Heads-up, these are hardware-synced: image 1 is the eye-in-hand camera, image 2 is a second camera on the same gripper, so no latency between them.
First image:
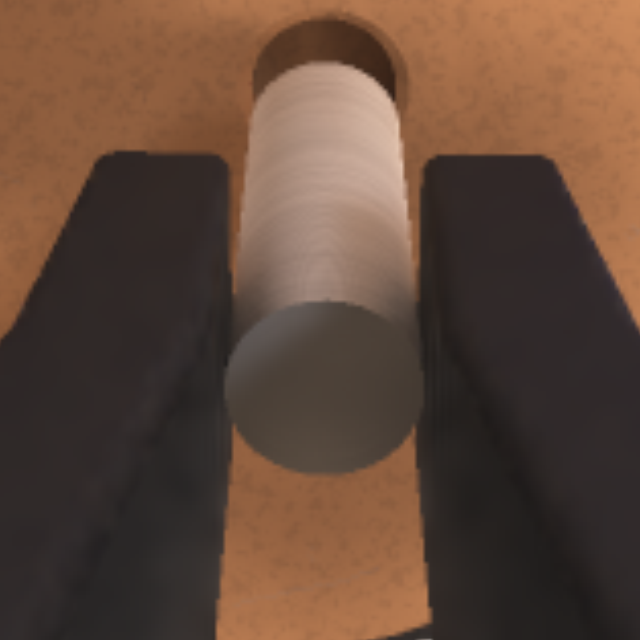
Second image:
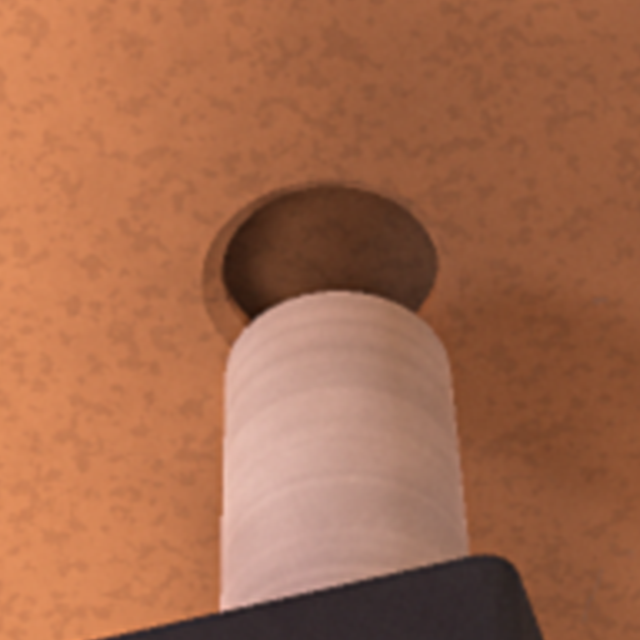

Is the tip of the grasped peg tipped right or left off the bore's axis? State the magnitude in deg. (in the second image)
0°

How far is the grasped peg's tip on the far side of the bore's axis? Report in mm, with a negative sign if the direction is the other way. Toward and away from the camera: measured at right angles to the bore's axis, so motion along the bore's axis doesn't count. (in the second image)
0

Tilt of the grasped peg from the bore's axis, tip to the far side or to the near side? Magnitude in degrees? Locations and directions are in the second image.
0°
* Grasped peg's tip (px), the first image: (324, 131)
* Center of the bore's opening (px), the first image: (323, 89)
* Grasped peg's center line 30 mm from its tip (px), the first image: (324, 327)
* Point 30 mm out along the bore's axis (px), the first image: (324, 264)
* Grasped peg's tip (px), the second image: (337, 379)
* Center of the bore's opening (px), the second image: (330, 283)
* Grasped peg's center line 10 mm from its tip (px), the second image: (343, 516)
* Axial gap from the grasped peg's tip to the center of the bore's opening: 8 mm
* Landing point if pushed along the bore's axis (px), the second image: (333, 282)
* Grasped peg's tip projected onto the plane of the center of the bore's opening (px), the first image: (324, 91)
